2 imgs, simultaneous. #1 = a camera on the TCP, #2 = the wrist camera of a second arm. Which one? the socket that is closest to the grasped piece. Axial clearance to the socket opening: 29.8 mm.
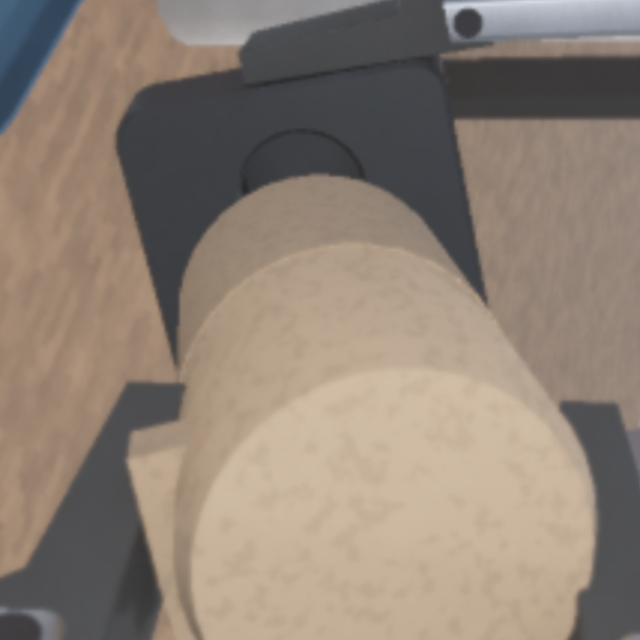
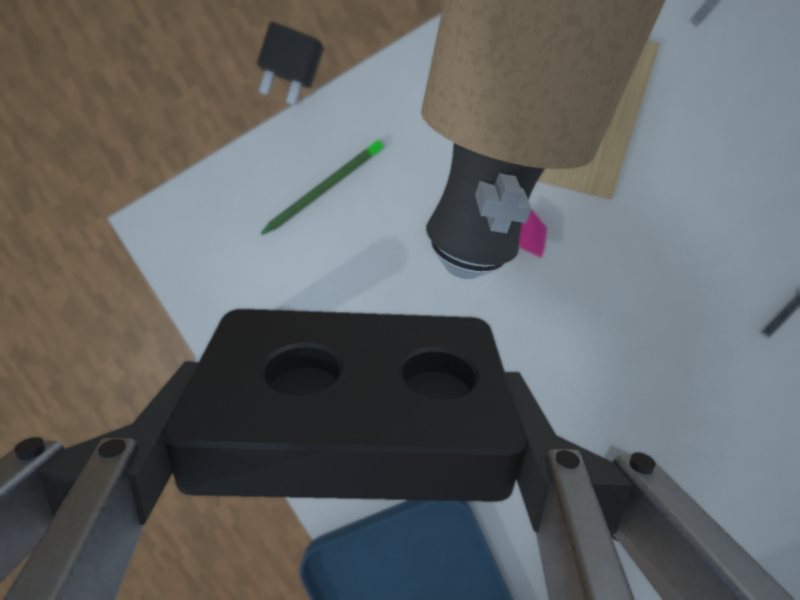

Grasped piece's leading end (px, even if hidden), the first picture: (300,249)
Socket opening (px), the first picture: (302,191)
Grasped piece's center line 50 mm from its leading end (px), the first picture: (334,361)
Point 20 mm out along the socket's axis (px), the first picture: (297,238)
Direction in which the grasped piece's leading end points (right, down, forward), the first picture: [-0.20, -0.19, 0.96]
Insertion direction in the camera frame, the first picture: [-0.09, -0.33, 0.94]
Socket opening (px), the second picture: (439,371)
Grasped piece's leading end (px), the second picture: (462,267)
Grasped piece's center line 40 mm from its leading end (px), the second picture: (526,71)
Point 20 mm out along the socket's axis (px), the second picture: (447,302)
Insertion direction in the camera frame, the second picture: [-0.05, 0.85, 0.52]
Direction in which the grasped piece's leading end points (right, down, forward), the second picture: [-0.18, 0.77, 0.62]
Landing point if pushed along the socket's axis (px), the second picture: (447,374)
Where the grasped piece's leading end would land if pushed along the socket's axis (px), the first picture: (307,177)

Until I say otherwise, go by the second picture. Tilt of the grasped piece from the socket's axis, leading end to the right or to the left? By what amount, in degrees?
Left, 8°

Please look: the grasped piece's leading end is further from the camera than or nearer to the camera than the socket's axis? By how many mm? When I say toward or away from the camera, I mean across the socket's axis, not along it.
Nearer, 0.8 mm

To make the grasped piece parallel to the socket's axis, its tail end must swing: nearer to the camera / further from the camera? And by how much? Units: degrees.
Further, 6°

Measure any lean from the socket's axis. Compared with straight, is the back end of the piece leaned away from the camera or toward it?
Toward the camera
